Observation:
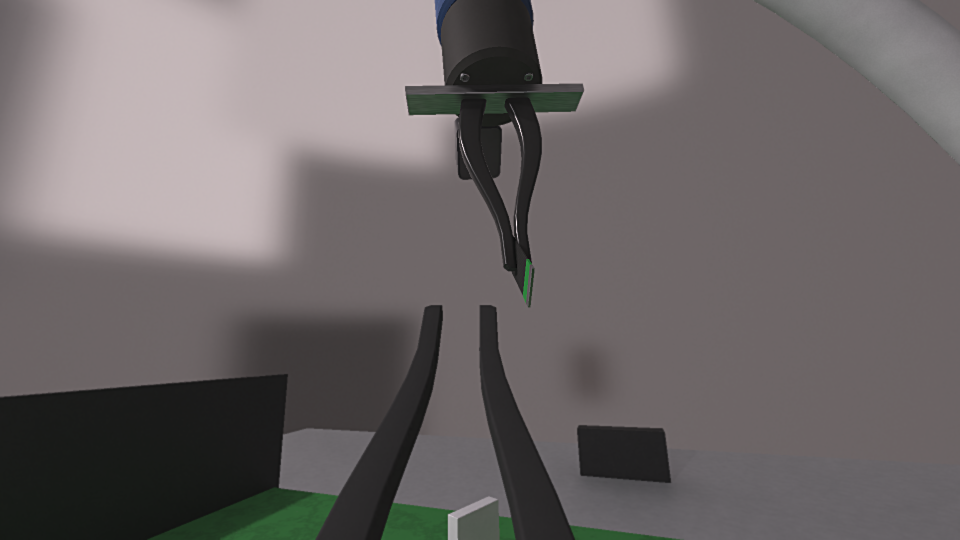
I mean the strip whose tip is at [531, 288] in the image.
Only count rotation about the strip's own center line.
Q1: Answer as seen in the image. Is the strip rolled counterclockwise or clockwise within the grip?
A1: Clockwise
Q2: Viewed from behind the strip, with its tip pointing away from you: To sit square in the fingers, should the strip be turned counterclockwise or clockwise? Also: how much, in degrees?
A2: 4° clockwise
